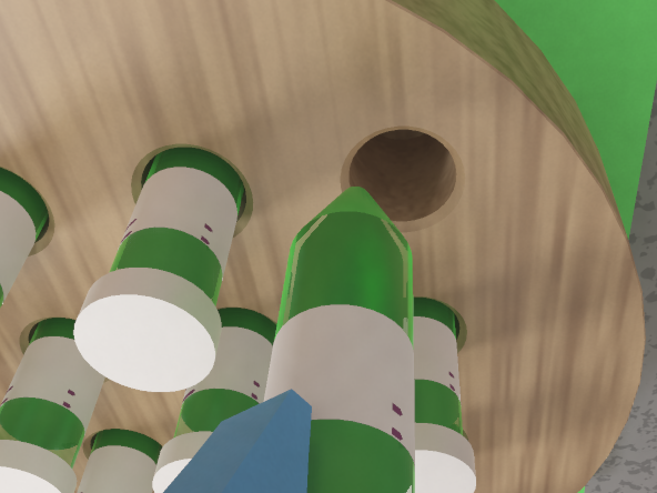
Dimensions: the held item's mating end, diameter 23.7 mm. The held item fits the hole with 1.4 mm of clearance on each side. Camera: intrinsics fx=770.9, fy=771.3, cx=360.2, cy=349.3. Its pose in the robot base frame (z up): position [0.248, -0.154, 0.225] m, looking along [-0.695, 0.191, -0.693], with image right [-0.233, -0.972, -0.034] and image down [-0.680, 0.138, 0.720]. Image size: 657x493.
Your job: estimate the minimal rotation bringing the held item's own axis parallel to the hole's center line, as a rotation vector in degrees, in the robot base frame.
[0, -1, 0]
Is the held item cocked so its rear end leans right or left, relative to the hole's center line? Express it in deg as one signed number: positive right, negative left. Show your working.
Tip at (355, 198)
50 mm back along its center line: (342, 372)
If it were straight, that would be at (344, 374)
The difference has a component of 2.2 px left
At about 6.03 px/mm, that's 2.2 / 6.03 = 0.4 mm
Its rear end leans asin(0.4 / 50) = 0° that way
Answer: 0
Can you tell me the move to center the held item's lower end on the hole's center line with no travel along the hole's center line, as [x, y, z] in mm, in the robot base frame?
[-14.4, -7.2, 0.0]
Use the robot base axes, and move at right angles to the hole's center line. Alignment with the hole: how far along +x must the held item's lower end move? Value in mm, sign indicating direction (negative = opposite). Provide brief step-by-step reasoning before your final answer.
Move right ≈ 10.4 mm, along [-0.24, -0.97, 0.00]
Move to the far side ≈ 12.3 mm, along [-0.97, 0.24, 0.00]
x: 10.4 × -0.24 + 12.3 × -0.97 = -14.4 mm
Answer: -14.4
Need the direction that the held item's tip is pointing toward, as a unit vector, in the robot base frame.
[-0.01, -0.01, -1.00]
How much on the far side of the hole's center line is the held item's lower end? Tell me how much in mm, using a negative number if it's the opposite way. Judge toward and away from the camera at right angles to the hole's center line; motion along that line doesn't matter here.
-12.3
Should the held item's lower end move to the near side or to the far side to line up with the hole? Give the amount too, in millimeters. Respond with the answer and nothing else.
12.3 mm to the far side
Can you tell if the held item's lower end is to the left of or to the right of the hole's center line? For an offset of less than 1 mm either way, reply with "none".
Left
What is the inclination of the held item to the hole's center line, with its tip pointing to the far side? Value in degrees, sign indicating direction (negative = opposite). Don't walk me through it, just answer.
0
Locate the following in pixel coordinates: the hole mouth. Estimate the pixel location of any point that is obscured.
(402, 182)
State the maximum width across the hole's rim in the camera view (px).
108
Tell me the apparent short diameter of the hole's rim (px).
92
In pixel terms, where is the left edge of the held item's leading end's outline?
(341, 197)
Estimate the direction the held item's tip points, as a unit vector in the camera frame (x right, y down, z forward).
[0.04, -0.71, 0.70]
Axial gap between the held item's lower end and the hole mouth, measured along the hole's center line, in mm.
24.6 mm
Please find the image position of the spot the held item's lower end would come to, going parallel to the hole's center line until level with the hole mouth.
(359, 136)
